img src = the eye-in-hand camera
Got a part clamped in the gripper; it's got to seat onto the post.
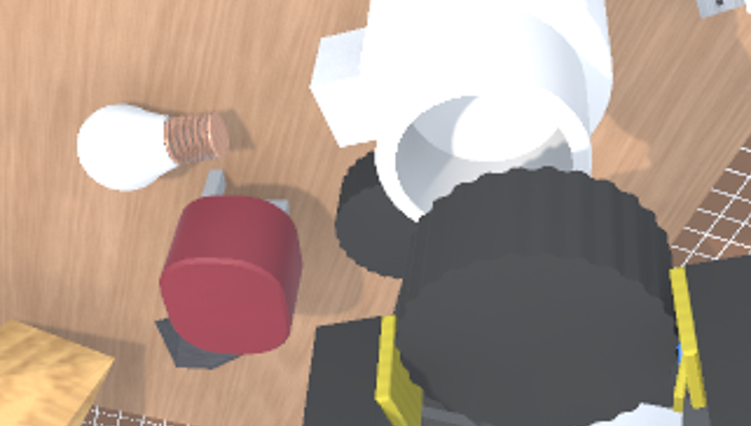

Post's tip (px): (484, 167)
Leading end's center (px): (539, 266)
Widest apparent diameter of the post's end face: 208 px
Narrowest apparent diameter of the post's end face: 160 px
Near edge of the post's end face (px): (481, 80)
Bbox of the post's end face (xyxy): [379, 80, 587, 241]
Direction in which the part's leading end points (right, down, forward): [0.04, -0.75, 0.66]
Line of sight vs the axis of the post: 40°
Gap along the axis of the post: 14.6 mm
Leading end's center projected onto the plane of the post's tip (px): (537, 204)
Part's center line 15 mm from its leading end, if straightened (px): (541, 338)

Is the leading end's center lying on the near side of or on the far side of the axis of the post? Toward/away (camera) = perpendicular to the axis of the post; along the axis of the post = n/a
Far side

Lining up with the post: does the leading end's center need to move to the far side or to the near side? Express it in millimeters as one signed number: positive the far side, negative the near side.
-8.2
